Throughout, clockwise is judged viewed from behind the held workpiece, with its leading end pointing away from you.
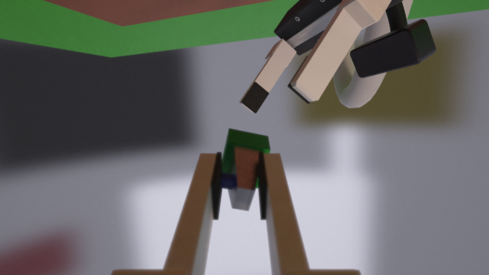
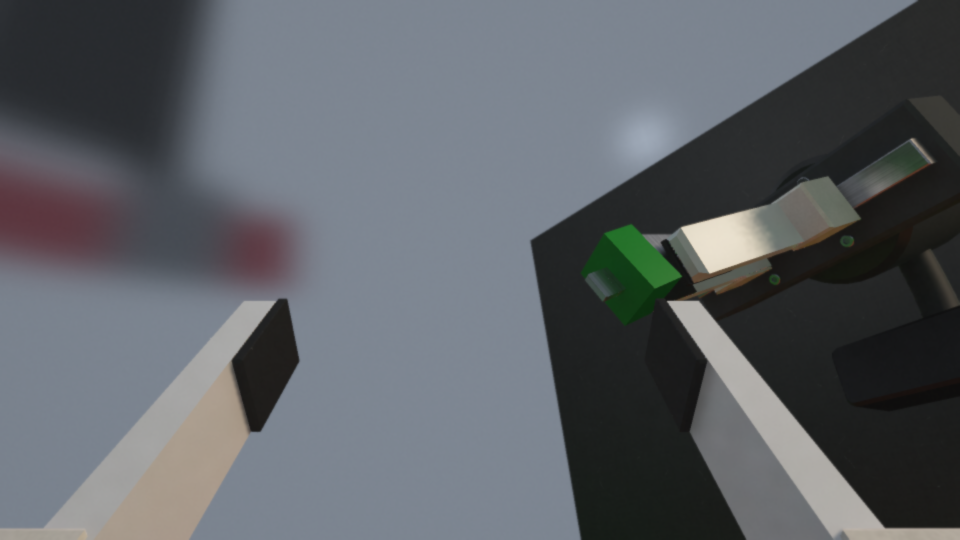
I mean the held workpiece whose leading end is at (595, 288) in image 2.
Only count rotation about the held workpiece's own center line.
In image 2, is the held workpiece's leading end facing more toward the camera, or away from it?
Toward
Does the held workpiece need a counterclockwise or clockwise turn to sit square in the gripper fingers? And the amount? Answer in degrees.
13 degrees counterclockwise
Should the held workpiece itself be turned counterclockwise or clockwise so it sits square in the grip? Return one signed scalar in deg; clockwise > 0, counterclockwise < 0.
-13
